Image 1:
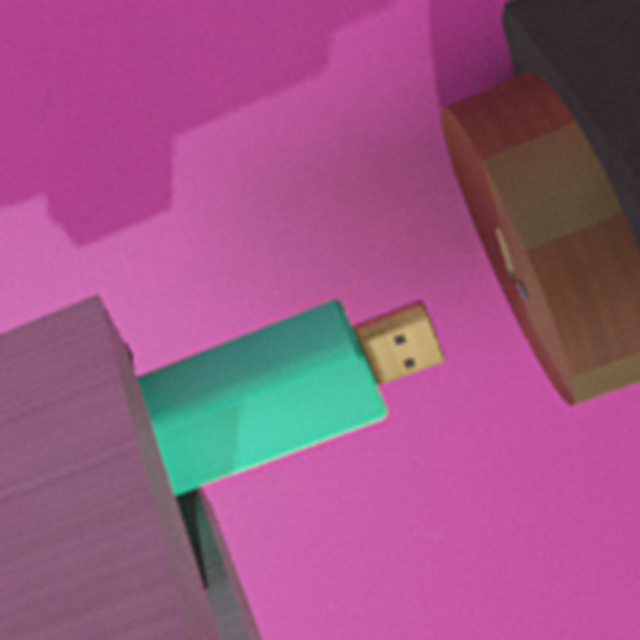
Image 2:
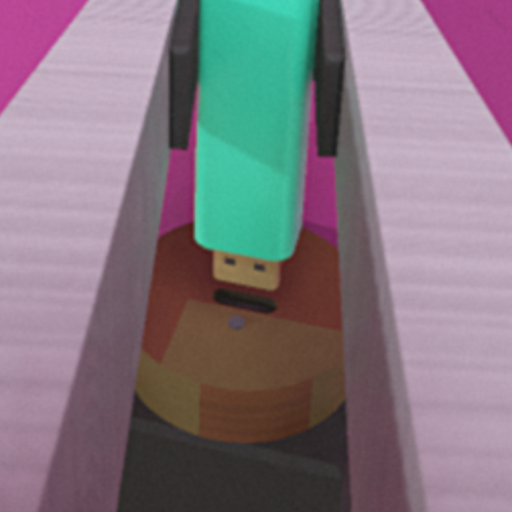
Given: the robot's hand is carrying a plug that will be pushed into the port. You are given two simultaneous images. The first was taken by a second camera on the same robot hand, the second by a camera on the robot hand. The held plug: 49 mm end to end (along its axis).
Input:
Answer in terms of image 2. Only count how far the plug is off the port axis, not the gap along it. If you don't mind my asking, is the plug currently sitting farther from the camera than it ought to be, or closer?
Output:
closer
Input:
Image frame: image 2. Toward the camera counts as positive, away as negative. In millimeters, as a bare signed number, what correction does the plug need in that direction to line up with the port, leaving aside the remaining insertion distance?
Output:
-6.5
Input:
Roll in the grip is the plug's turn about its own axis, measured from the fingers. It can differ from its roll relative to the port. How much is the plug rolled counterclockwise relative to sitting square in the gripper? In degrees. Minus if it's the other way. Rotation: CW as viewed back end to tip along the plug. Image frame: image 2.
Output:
-12
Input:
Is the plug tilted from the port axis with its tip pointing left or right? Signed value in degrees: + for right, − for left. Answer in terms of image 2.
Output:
0
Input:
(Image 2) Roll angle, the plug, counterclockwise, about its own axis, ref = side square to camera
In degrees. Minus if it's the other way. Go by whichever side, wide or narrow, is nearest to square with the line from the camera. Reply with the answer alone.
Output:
-12
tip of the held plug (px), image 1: (433,330)
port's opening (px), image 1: (508,260)
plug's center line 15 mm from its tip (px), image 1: (287,385)
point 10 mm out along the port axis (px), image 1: (411,298)
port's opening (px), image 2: (244,300)
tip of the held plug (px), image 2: (246,279)
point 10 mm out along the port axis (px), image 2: (247,240)
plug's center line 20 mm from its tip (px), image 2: (253,141)
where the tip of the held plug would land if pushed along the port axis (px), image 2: (243,337)
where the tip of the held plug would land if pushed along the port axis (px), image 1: (529,293)
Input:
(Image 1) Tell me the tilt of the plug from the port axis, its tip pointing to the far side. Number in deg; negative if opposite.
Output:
0
